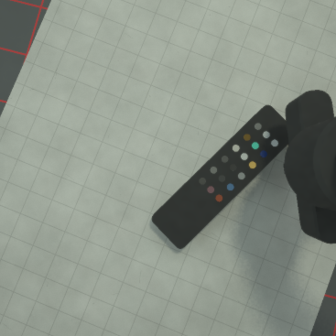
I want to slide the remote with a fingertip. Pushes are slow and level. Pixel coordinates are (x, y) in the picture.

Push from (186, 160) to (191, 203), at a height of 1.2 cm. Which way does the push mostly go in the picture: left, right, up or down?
down

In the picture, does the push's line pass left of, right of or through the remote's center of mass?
Left of it

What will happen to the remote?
It slides, and turns counterclockwise by about 15° (seen from above).
